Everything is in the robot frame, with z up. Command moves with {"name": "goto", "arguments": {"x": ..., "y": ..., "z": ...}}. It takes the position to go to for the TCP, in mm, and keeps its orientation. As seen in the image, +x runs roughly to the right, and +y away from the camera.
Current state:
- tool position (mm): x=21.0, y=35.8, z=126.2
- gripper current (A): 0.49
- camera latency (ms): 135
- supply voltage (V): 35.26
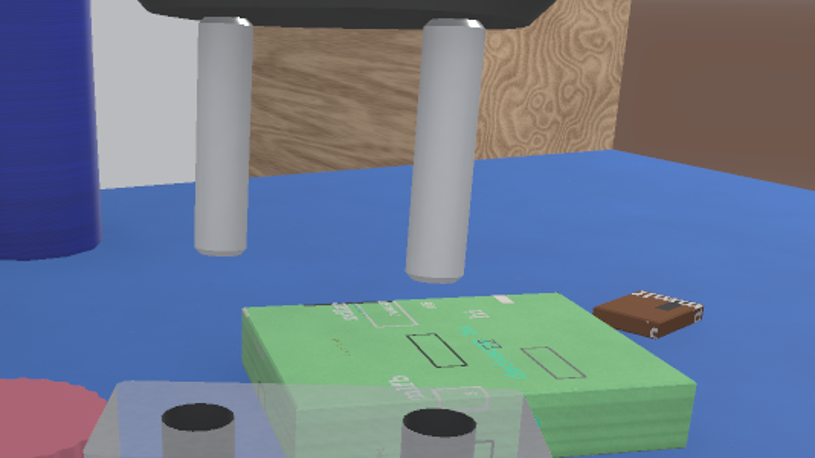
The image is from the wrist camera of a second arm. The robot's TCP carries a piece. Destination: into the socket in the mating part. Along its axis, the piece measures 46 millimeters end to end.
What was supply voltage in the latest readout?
35.26 V
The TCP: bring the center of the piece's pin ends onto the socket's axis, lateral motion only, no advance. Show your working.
Now at x=21.0, y=35.8, z=126.2
Move by x=0.0, y=-5.8, z=0.0
x: 21.0 + 0.0 = 21.0
y: 35.8 - 5.8 = 30.0
z: 126.2 + 0.0 = 126.2
Answer: {"name": "goto", "arguments": {"x": 21.0, "y": 30.0, "z": 126.2}}
